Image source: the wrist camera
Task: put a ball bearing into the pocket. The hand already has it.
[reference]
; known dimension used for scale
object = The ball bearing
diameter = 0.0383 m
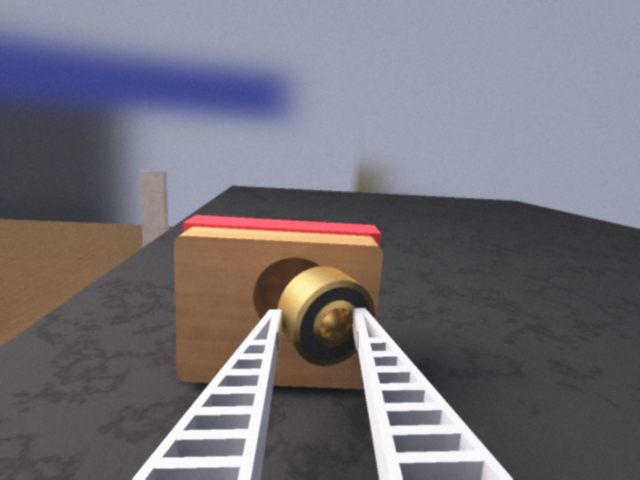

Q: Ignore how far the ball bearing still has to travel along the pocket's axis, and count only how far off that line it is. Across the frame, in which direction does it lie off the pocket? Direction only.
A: right
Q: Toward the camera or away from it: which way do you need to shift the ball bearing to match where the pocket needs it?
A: Toward
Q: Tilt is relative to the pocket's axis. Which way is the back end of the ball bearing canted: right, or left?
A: It's canted right.
